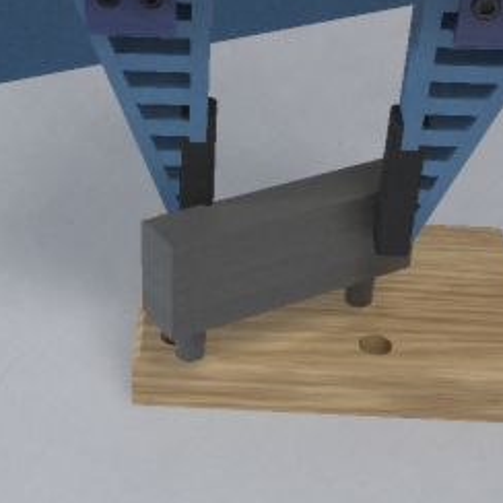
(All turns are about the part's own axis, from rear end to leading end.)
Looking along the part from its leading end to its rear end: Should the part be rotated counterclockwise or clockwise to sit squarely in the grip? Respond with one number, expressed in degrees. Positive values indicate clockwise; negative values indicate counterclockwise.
-32
